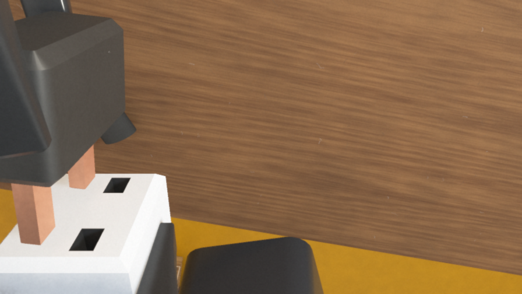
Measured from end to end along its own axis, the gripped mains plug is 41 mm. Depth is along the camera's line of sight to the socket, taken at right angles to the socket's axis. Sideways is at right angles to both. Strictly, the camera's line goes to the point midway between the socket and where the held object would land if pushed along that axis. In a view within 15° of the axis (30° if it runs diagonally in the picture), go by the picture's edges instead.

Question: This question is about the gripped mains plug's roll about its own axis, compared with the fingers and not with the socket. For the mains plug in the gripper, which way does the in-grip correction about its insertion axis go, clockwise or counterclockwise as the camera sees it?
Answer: counterclockwise
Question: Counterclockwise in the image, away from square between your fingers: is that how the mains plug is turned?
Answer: No
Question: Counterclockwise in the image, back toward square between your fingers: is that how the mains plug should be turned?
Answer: Yes
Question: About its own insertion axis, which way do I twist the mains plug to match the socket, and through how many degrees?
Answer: Counterclockwise, through 2.1 degrees.
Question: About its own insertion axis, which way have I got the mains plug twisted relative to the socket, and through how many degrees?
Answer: Clockwise, through 2.1 degrees.
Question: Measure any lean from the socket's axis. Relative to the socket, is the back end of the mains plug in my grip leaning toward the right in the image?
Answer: Yes
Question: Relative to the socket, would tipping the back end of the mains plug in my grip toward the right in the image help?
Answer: No
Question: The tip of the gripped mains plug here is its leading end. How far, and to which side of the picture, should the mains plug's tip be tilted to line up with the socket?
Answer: 6.7° to the right
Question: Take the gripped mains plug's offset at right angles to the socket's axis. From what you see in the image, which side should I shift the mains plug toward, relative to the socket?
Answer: The right
